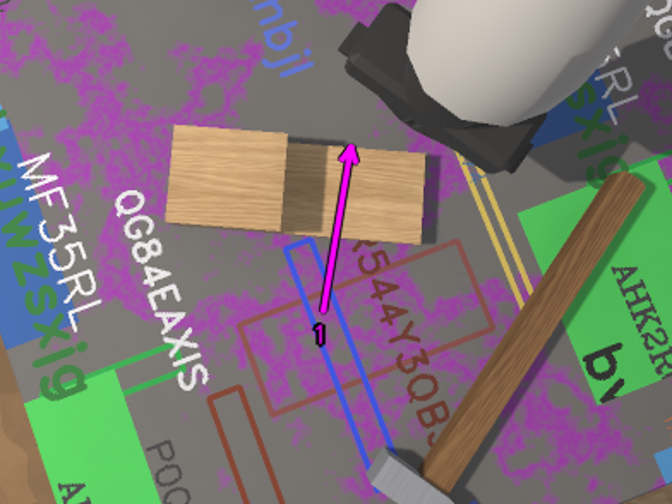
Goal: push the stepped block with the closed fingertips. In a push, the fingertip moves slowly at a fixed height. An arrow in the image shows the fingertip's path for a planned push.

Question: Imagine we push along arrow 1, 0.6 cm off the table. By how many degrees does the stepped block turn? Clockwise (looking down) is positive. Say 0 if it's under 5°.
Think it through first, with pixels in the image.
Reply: The push goes from (323, 310) to (351, 147).
In the image, it goes mostly up.
The center of mass is at (266, 185).
The push's line passes right of the center of mass.
Pushing up, right of the center of mass, turns it counterclockwise.
Answer: -43
